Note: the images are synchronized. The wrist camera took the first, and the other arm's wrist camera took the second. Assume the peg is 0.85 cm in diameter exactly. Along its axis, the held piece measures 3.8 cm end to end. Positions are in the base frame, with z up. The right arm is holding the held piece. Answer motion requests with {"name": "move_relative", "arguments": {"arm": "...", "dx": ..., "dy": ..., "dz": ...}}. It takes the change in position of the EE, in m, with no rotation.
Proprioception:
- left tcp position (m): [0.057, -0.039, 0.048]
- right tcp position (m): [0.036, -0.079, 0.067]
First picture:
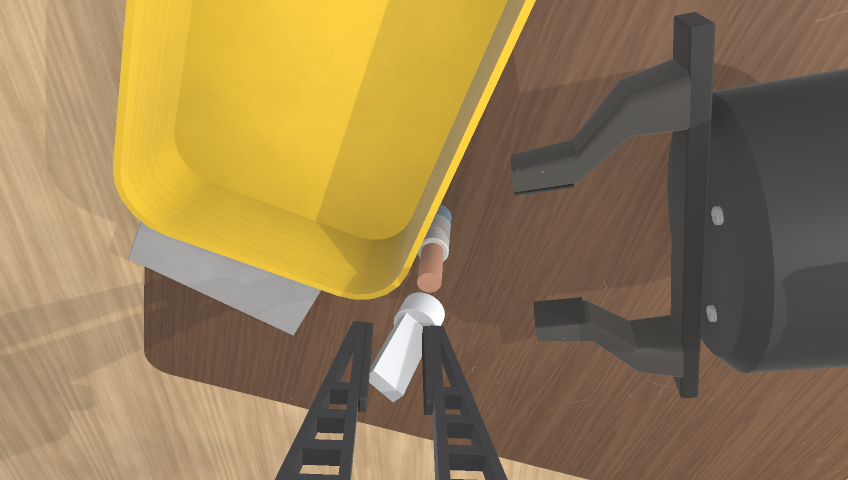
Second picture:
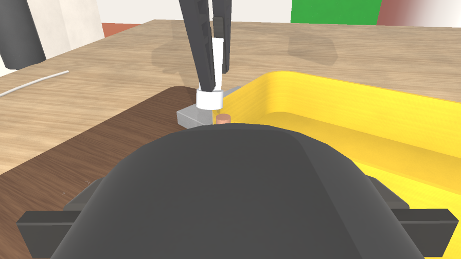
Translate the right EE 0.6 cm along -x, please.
{"name": "move_relative", "arguments": {"arm": "right", "dx": -0.006, "dy": 0.000, "dz": 0.000}}
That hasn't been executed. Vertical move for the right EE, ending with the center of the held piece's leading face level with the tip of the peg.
{"name": "move_relative", "arguments": {"arm": "right", "dx": 0.000, "dy": 0.000, "dz": -0.005}}
